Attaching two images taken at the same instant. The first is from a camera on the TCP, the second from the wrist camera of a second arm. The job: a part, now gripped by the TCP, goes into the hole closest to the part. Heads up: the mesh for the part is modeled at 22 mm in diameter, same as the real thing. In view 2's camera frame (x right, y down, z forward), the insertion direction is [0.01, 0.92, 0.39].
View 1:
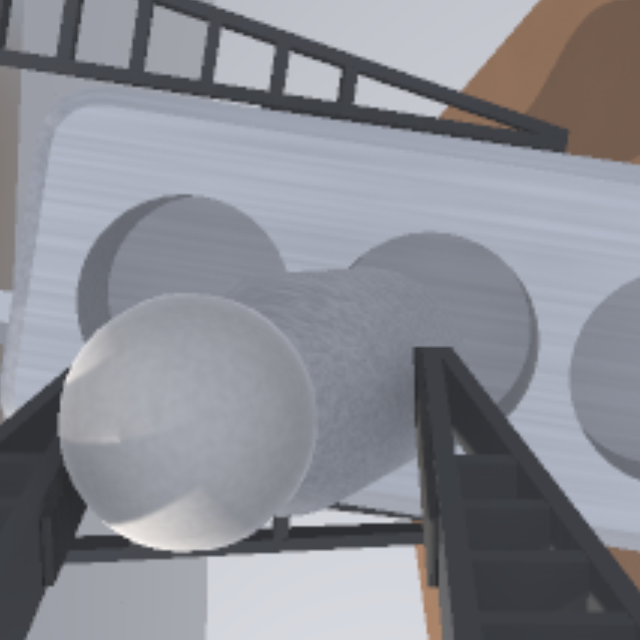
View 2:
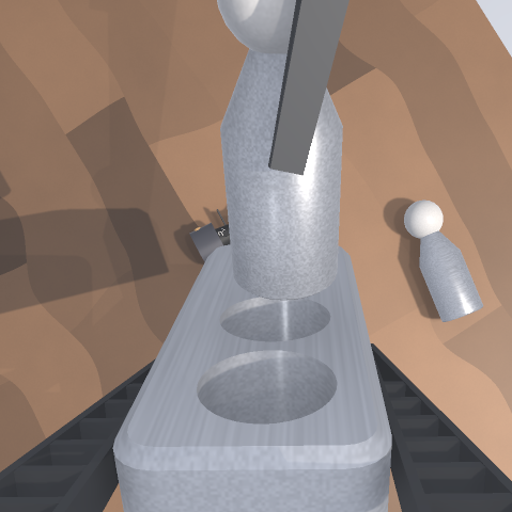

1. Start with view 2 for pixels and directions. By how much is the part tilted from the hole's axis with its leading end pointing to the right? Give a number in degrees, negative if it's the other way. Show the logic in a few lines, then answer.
Leading end at (285,271)
30 mm back along its center line: (281,132)
If it were straight, that would be at (281,124)
The difference has a component of 0.4 px to the left
At about 5.37 px/mm, that's 0.4 / 5.37 = 0.1 mm
Its rear end leans asin(0.1 / 30) = 0° that way
Answer: 0

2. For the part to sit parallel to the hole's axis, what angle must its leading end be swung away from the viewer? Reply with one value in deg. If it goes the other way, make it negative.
-13

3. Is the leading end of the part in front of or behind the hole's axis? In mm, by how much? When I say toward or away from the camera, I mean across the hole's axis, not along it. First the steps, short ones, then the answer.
Leading end at (285,271), hole at (275,316)
Gap along the axis ≈ 13.3 mm
Pushed straight in, it lands at (286,328)
Its miss has a component of 11.8 px toward the viewer
Scale that way ≈ 1.86 px/mm
Offset = 11.8 / 1.86 = 6.3 mm
Answer: in front, 6.3 mm
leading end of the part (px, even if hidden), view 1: (368,368)
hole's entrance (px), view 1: (429,340)
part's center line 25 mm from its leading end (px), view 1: (299,388)
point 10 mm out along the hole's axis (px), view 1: (429,348)
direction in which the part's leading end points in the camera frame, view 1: [0.26, 0.03, 0.97]
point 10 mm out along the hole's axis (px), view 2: (273,276)
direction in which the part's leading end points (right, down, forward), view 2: [0.00, 0.82, 0.58]
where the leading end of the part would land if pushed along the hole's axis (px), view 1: (373,356)

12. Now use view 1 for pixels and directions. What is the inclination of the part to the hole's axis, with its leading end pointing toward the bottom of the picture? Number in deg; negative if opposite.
+1

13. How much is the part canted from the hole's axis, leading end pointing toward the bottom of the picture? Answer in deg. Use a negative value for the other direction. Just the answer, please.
+1
